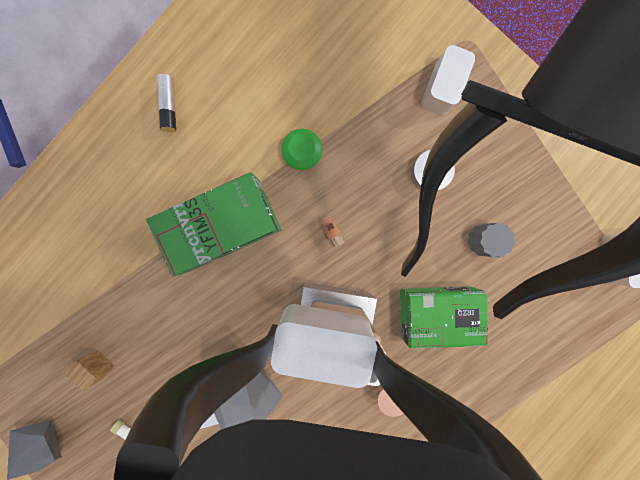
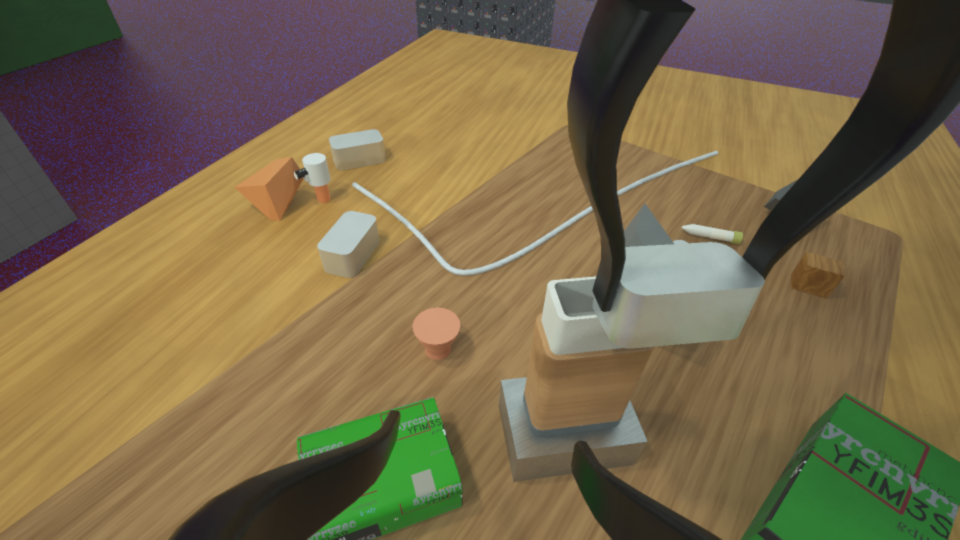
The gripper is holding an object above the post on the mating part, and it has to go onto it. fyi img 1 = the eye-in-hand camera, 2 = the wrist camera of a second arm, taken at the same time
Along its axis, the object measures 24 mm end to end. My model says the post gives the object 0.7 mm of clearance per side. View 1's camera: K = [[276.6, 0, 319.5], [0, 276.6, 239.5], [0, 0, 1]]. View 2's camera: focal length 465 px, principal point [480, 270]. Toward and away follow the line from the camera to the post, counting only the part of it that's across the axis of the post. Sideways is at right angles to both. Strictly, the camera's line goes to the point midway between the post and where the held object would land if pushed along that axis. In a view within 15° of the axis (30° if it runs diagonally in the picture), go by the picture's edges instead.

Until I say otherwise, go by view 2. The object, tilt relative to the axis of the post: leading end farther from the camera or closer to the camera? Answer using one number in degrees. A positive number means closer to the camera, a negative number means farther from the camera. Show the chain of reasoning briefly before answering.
If it were straight, the object would be seen about 46° from end-on
It's seen about 53° from end-on
Its back end leans 53 - 46 = 7° farther from the camera, so its leading end points closer to the camera
Answer: +7

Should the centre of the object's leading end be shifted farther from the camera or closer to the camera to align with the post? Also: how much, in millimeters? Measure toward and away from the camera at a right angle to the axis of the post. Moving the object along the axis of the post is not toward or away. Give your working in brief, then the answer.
View 2: leading end at [663, 318], post at [605, 295]
View 1: leading end at [324, 332], post at [347, 362]
Let g be the gap along the axis, d the offset away from view 2's camera, and s the offset to the right in view 2
s ≈ 23.3 mm
In view 2 it looks -2.1 mm out along the axis: 0.72 g + 0.69 d - 0.06 s = -2.1
In view 1 it looks -8.7 mm across the axis (right is positive): -0.86 d - 0.51 s = -8.7
Solving: g = 2.6 mm, d = -3.7 mm
Answer: farther, 3.7 mm

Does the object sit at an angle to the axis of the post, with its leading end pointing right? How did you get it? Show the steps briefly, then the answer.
Leading end at [663, 318]
20 mm back along its center line: [678, 276]
If it were straight, that would be at [680, 281]
The difference has a component of 3.5 px left
At about 3.04 px/mm, that's 3.5 / 3.04 = 1.2 mm
Its back end leans asin(1.2 / 20) = 3° that way, so its leading end points right
Answer: yes

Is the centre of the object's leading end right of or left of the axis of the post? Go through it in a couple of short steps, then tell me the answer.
Leading end at [663, 318], post at [605, 295]
Gap along the axis ≈ 2.6 mm
Pushed straight on, it lands at [661, 322]
Its miss has a component of 62.1 px right
Scale that way ≈ 2.66 px/mm
Offset = 62.1 / 2.66 = 23.3 mm
Answer: right
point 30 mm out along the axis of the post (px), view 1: [354, 391]
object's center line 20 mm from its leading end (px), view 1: [323, 351]
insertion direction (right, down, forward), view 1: [-0.01, -0.02, 1.00]
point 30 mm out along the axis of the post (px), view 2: [622, 238]
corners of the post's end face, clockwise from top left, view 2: [545, 280], [646, 272], [668, 310], [559, 321]
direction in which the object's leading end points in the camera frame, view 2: [-0.03, 0.81, 0.58]
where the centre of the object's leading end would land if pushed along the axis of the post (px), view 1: [324, 330]

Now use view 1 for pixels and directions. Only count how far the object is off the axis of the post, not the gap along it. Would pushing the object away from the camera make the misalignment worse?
No

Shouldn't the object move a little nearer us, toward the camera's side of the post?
No
